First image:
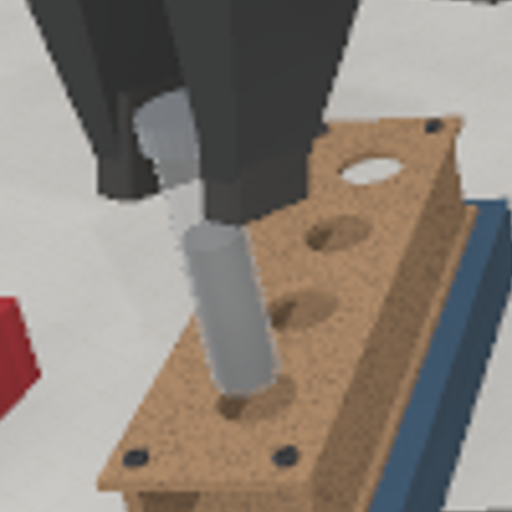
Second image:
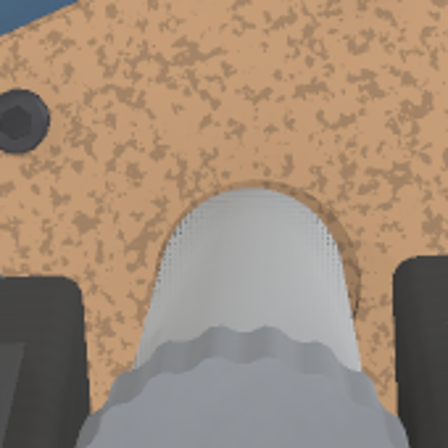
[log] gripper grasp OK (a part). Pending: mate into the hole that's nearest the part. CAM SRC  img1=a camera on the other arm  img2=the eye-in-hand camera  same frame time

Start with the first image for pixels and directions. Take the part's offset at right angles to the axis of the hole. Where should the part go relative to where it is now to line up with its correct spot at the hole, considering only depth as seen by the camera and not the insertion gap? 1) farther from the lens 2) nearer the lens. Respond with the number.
1
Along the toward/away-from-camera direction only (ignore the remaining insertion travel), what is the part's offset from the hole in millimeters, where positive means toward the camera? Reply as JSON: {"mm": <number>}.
{"mm": 1.2}
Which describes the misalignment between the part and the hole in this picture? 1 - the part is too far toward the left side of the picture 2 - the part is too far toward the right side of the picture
1
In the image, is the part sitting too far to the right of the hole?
No
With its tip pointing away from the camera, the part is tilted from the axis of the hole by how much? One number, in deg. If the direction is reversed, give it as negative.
0
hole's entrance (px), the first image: [258, 397]
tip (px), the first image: [247, 377]
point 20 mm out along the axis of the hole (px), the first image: [235, 306]
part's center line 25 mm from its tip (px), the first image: [218, 260]
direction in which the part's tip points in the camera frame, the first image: [0.11, 0.89, 0.44]
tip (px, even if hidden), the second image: [251, 278]
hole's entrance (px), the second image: [257, 284]
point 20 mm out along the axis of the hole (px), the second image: [255, 351]
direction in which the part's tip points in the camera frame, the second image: [0.00, 0.06, 1.00]
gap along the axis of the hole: 5.5 mm
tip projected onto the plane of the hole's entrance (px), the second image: [252, 262]
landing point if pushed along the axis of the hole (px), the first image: [253, 402]
